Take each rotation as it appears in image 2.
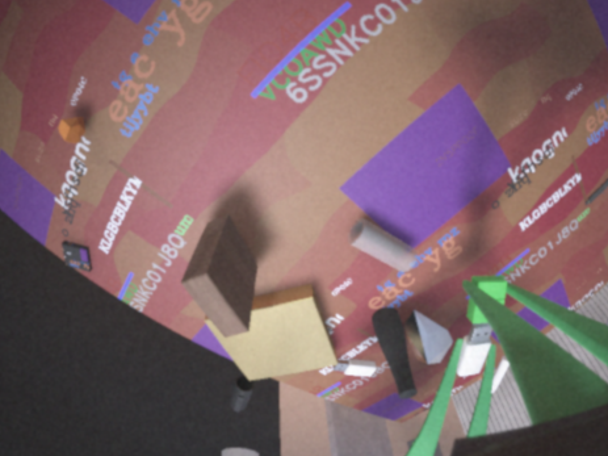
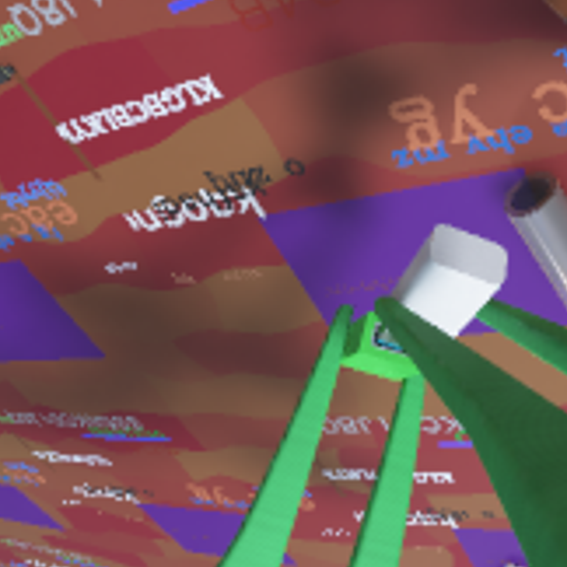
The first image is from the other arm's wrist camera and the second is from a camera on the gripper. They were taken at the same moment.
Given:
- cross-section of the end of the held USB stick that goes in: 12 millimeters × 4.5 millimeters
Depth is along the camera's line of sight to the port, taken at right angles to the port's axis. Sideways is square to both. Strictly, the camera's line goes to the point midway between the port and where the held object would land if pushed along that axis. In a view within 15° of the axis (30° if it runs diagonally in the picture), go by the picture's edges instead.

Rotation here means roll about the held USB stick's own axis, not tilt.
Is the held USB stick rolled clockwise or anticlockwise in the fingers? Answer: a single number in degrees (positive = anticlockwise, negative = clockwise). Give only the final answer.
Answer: -24
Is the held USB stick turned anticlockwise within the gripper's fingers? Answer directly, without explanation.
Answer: no
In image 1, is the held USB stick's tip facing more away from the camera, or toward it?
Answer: toward
